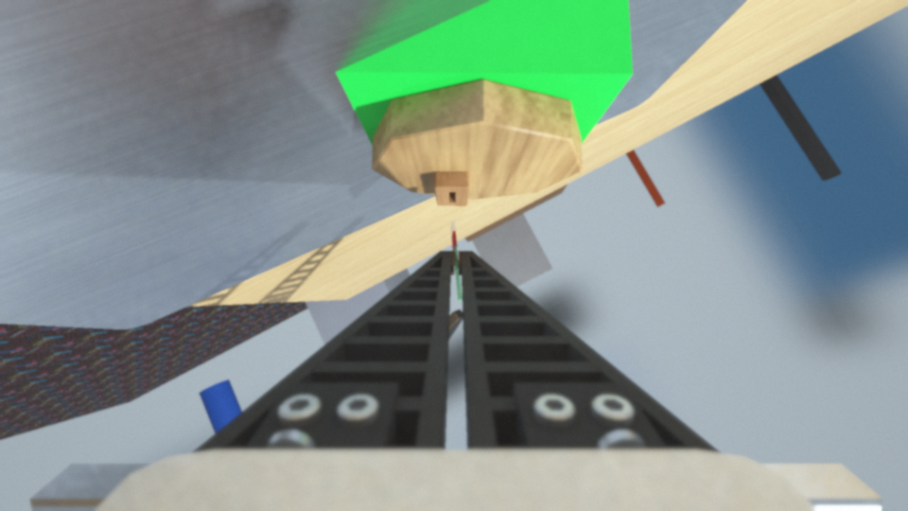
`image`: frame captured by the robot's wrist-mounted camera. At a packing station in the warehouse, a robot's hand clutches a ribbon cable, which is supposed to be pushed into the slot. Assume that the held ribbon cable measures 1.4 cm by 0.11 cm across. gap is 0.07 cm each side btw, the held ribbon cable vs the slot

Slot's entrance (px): (451, 197)
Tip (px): (452, 224)
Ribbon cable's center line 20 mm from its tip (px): (457, 274)
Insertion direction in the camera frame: [0.01, -0.99, 0.14]
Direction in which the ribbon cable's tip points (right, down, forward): [-0.10, -0.99, 0.14]
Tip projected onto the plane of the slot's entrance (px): (452, 201)
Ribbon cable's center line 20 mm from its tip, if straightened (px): (452, 274)
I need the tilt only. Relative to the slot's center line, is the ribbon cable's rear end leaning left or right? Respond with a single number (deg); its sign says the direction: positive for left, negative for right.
-6.0
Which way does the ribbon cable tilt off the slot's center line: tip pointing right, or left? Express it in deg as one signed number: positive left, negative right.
6.0
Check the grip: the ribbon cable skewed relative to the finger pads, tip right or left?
Left
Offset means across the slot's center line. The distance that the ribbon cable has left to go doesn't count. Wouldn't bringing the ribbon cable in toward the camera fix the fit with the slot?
Yes
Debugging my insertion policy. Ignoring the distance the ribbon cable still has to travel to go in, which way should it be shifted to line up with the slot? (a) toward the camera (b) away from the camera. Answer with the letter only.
a
